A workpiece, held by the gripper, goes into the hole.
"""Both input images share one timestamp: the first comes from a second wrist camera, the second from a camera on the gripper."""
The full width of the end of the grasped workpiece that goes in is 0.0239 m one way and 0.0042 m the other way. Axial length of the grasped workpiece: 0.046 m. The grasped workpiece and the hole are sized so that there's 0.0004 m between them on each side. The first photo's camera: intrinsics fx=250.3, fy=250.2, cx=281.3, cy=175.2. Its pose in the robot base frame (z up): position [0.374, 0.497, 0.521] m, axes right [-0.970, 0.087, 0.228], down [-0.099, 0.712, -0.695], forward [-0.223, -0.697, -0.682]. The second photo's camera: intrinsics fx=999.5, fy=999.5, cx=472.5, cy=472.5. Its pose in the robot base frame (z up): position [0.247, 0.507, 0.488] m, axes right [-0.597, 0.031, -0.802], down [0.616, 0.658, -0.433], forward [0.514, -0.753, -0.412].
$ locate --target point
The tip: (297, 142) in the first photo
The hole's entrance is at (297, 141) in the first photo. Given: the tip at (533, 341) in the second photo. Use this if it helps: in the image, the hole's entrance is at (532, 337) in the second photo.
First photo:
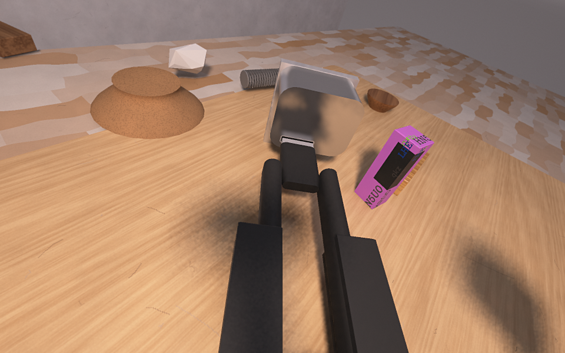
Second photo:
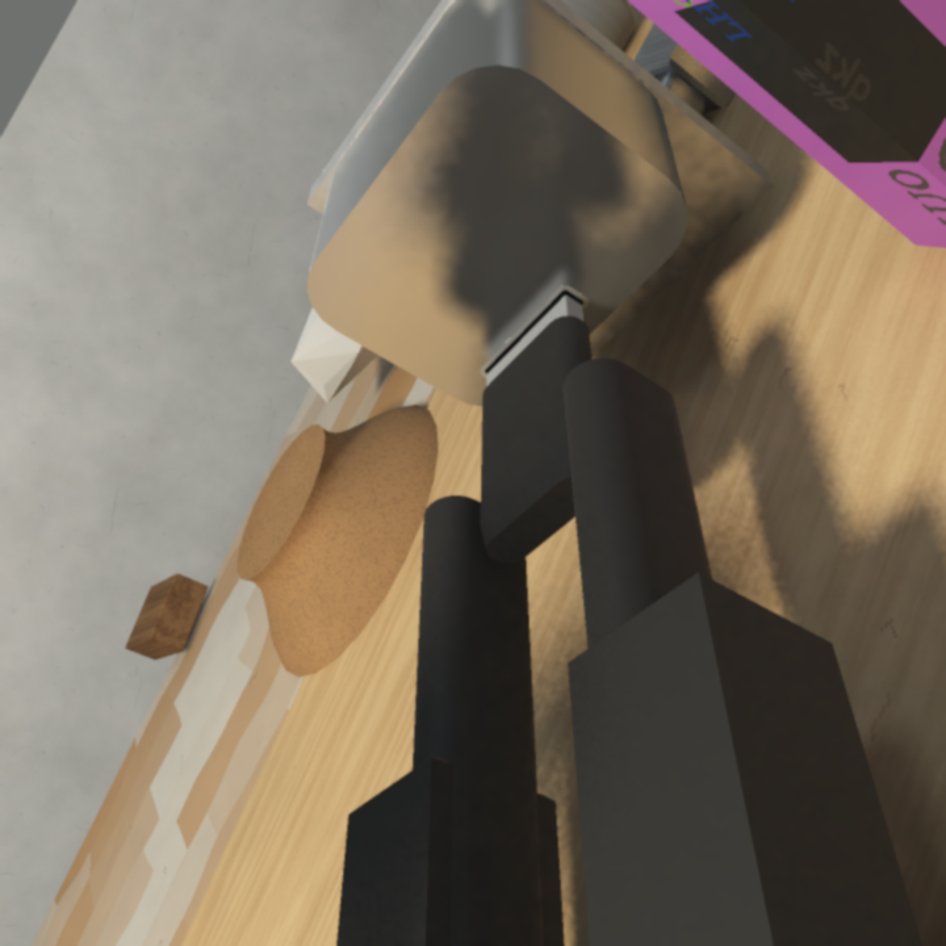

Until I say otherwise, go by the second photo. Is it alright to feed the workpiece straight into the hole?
Yes. It's lined up and straight, so slide it straight in.
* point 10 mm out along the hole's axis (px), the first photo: (297, 149)
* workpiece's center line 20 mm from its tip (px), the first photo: (298, 159)
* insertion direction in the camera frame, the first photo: [-0.01, -0.70, 0.71]
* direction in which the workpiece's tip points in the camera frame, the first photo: [0.00, -0.70, 0.71]
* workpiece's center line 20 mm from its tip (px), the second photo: (536, 411)
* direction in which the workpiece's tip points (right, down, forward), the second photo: [0.02, -0.71, 0.71]
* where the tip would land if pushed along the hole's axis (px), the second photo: (533, 337)
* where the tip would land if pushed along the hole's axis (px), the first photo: (297, 141)
